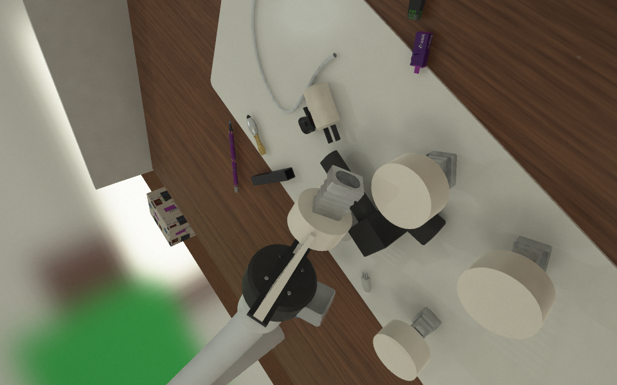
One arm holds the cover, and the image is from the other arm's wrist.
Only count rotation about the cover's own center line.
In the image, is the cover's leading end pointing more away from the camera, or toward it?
toward
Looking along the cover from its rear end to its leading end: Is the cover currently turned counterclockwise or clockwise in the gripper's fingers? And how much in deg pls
clockwise, 21 deg
